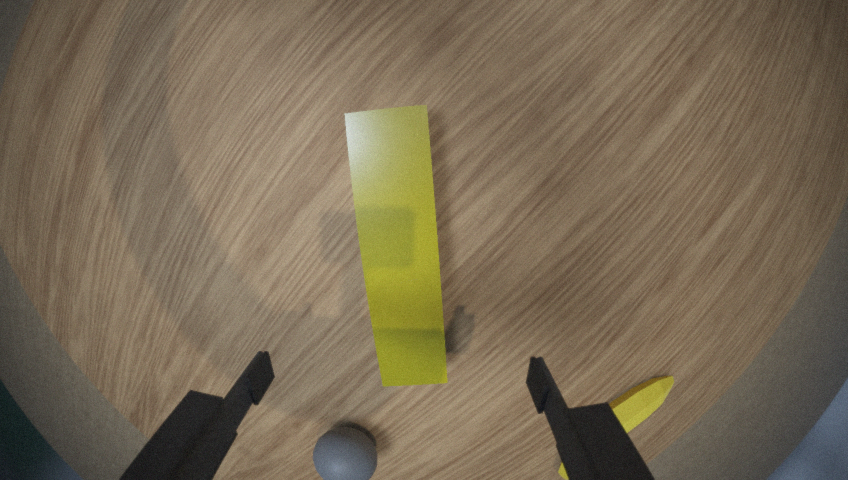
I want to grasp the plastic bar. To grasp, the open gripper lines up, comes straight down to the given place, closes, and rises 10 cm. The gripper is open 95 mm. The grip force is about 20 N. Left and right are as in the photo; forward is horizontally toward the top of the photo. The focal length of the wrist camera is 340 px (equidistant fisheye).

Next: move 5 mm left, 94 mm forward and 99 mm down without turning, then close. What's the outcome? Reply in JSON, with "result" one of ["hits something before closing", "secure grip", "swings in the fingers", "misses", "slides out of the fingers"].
{"result": "secure grip"}

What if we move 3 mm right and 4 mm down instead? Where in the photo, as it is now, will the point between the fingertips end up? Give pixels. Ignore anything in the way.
[405, 367]

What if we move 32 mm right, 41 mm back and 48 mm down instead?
[465, 378]

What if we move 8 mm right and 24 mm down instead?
[419, 337]

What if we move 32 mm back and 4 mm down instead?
[400, 425]

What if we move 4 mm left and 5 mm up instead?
[384, 380]

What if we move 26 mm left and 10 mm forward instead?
[322, 347]

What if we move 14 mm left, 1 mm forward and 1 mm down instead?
[358, 368]

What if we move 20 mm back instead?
[398, 412]
